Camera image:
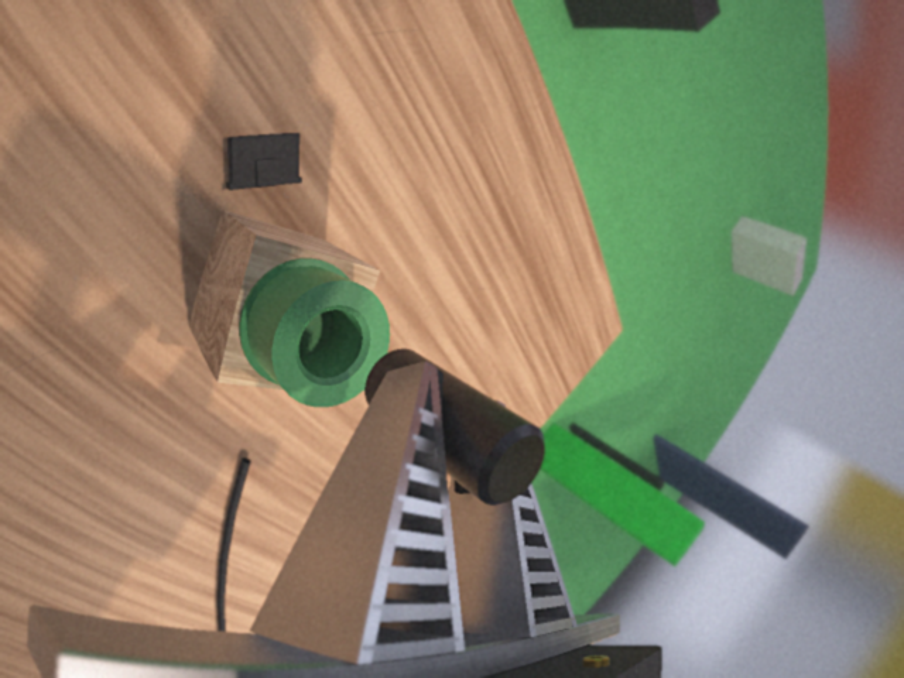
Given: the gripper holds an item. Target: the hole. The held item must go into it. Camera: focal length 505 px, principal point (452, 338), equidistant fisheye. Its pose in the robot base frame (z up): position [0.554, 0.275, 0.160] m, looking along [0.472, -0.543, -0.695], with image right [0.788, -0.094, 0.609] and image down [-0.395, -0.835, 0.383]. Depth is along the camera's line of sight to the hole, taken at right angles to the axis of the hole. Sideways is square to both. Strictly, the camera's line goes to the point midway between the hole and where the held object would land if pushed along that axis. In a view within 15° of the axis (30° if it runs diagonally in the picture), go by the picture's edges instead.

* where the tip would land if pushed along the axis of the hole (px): (341, 345)
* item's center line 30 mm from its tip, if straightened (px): (486, 440)
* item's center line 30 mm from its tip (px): (483, 445)

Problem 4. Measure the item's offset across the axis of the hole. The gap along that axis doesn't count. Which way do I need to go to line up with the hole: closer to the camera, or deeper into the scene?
Closer to the camera.

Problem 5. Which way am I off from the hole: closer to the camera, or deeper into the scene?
Deeper into the scene.

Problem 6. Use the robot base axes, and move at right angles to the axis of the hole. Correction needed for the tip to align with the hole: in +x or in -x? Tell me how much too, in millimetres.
-x, 1.9 mm

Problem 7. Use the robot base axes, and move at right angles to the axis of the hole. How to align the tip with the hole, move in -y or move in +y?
+y
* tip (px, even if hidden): (393, 380)
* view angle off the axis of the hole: 34°

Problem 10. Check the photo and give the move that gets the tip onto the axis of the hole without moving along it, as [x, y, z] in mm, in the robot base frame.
[-1.9, 0.7, 0.0]
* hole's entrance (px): (334, 346)
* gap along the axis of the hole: 24.2 mm

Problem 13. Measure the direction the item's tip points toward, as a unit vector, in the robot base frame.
[-0.02, -0.05, -1.00]
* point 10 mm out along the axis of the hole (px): (353, 359)

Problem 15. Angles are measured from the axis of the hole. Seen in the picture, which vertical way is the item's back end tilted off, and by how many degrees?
Down, 2°
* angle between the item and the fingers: 53°

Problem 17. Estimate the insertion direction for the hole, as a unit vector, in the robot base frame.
[-0.05, -0.07, -1.00]

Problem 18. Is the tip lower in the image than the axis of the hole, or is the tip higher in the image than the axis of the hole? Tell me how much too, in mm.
higher, 1.1 mm

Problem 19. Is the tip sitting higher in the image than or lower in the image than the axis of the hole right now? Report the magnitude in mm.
higher, 1.1 mm
